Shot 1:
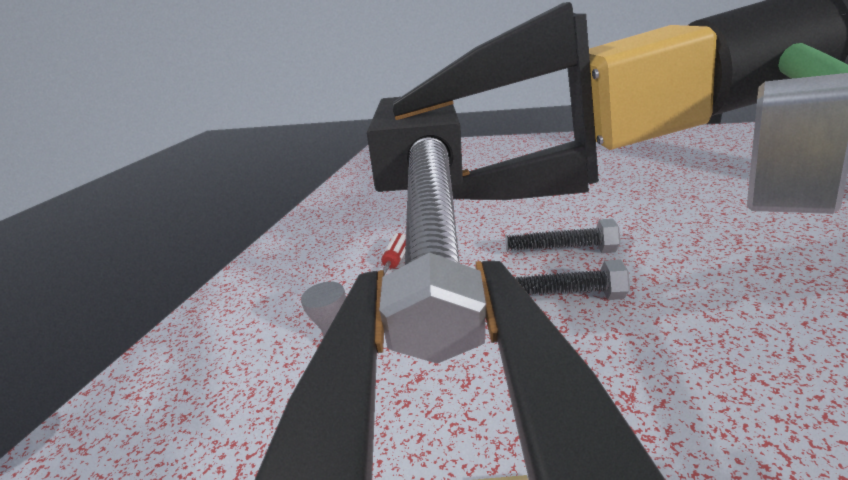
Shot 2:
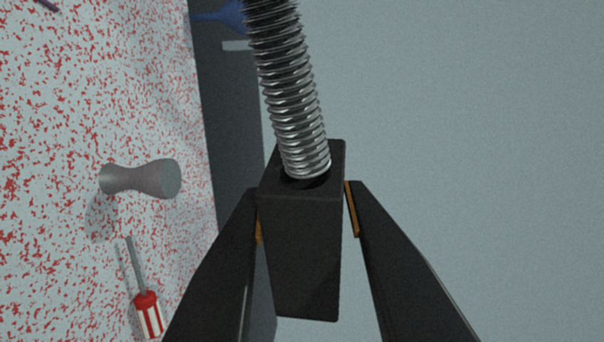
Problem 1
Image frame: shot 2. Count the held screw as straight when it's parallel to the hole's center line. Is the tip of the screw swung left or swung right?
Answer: It's swung right.
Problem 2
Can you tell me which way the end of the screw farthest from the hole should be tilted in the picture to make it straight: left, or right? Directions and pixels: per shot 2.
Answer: Right
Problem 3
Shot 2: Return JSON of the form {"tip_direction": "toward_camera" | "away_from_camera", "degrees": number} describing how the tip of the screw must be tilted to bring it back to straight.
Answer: {"tip_direction": "away_from_camera", "degrees": 2}
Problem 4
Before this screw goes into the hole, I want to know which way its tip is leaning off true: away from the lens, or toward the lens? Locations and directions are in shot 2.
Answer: Toward the lens
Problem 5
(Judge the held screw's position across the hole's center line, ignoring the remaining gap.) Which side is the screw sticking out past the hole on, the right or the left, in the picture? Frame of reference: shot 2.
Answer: right
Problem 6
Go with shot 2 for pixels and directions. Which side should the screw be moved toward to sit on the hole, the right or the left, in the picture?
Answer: left
